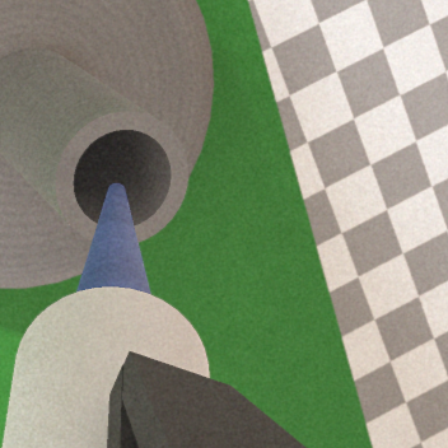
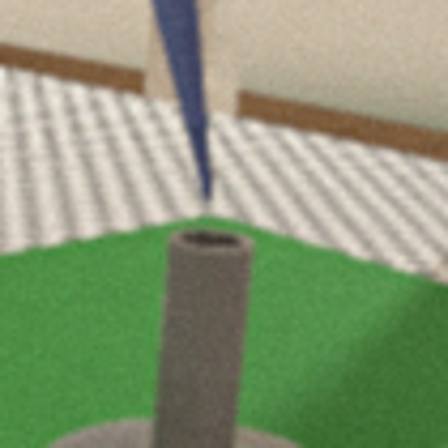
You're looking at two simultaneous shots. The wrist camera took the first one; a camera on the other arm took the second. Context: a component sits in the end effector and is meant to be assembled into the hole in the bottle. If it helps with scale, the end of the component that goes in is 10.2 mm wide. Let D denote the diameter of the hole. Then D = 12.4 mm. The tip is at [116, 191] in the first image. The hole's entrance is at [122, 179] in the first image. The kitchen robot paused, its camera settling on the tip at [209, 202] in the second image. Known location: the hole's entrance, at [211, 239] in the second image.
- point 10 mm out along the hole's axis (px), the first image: [149, 201]
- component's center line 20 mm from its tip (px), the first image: [114, 261]
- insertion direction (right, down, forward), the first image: [-0.23, -0.26, 0.94]
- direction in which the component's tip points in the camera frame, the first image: [0.08, -0.37, 0.93]
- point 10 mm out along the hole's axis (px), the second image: [215, 189]
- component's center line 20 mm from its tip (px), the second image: [192, 101]
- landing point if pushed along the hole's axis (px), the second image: [206, 235]
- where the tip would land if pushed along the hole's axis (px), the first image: [99, 176]
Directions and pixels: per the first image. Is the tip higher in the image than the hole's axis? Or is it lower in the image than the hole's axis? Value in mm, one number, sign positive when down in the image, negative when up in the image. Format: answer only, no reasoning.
-1
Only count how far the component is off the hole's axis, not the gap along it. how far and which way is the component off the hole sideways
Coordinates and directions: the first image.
3 mm left
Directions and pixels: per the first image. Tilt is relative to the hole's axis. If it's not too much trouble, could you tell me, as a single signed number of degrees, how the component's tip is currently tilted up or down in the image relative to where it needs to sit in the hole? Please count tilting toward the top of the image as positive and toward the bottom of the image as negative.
+6°
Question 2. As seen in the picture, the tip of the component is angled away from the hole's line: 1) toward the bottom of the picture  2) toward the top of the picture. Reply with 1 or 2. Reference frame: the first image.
2
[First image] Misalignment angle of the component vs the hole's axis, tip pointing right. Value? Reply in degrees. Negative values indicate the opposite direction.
18
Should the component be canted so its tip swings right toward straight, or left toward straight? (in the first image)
Left
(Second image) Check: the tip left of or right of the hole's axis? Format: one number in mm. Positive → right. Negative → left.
-1
